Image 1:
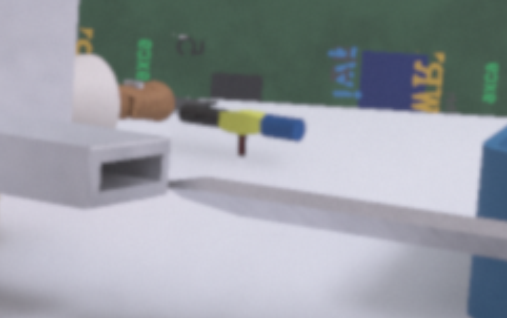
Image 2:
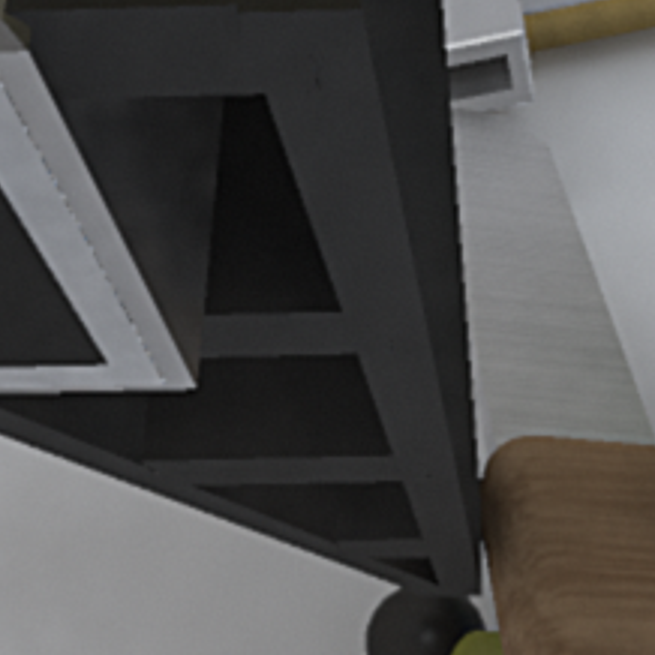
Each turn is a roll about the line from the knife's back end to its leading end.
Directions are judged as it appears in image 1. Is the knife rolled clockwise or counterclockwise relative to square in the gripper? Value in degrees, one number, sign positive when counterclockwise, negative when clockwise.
-14

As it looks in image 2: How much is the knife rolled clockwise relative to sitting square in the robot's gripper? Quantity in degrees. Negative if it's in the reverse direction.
14
